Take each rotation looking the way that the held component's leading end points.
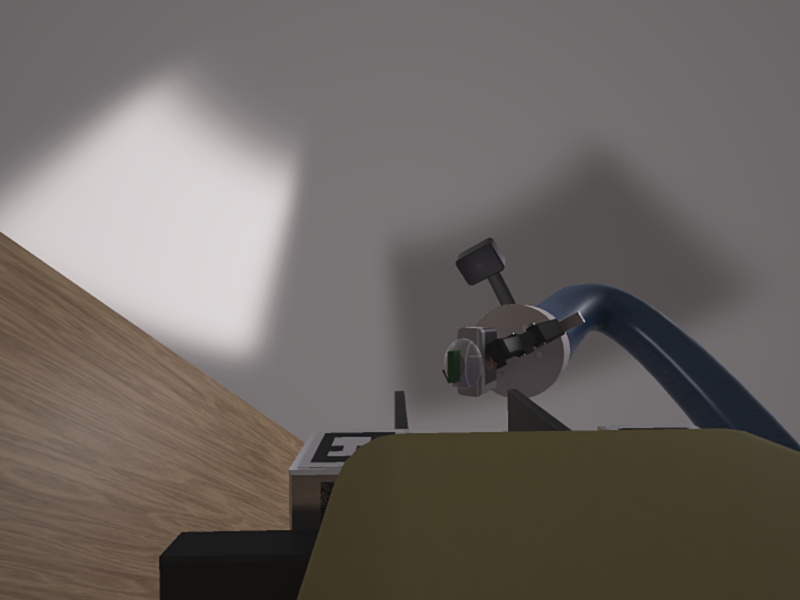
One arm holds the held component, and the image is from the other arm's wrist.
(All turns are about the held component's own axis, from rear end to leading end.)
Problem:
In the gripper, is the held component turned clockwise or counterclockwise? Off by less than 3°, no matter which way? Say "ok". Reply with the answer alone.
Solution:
counterclockwise
